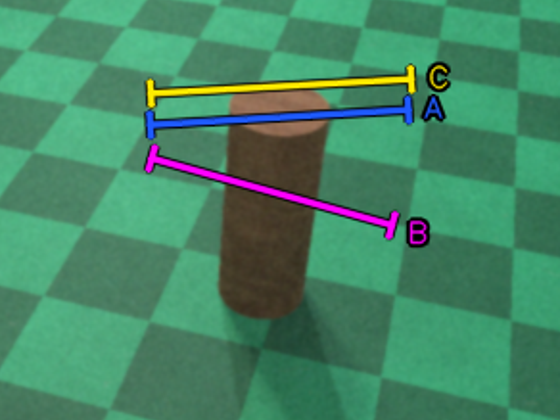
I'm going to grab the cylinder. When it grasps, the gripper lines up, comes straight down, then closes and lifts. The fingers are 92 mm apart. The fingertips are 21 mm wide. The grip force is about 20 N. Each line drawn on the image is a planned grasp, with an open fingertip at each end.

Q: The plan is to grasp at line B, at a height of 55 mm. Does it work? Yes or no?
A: Yes
